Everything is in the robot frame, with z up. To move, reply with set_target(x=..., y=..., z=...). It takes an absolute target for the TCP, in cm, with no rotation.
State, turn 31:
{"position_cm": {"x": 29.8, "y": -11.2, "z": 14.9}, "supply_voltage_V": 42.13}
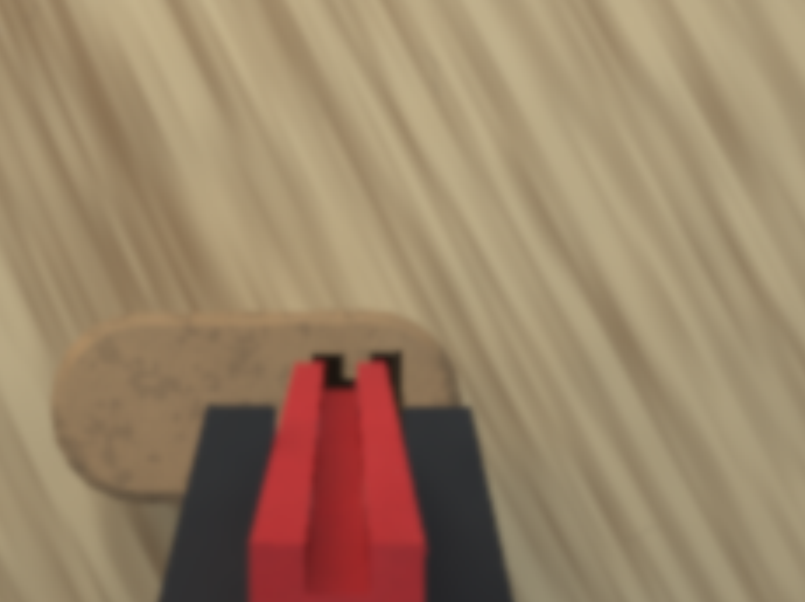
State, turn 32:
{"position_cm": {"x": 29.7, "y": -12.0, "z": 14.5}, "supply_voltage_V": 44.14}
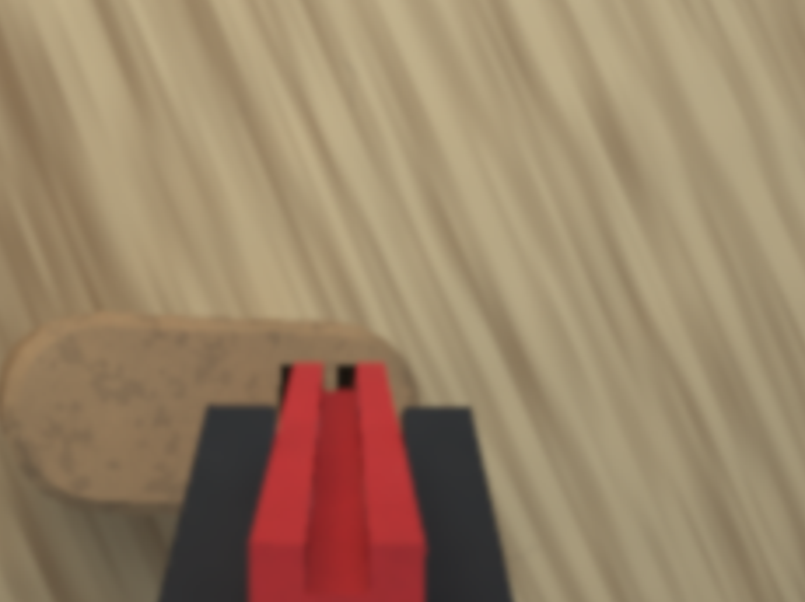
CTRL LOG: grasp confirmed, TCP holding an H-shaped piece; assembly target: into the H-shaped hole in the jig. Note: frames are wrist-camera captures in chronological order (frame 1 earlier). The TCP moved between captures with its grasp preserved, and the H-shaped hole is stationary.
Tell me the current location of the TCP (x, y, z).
{"x": 29.7, "y": -12.0, "z": 14.5}

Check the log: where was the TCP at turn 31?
{"x": 29.8, "y": -11.2, "z": 14.9}
